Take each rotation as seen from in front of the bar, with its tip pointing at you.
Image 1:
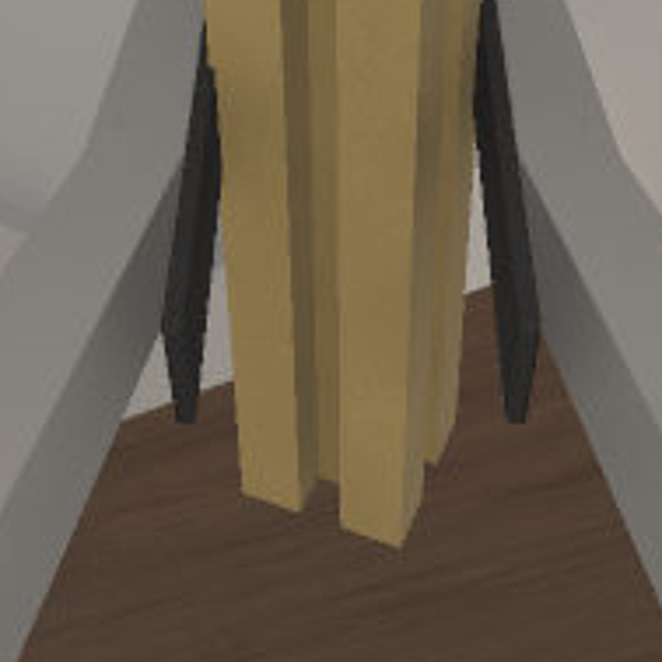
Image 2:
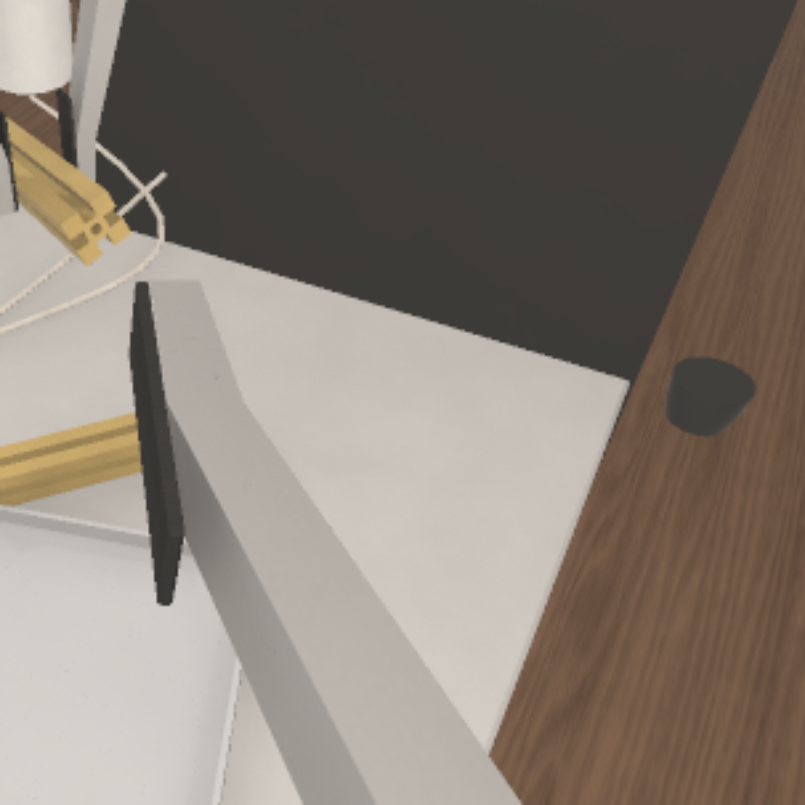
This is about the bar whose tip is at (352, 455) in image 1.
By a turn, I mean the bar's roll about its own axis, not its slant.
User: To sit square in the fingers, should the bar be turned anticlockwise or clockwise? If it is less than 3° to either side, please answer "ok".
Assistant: clockwise

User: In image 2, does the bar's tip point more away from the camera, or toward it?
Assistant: toward
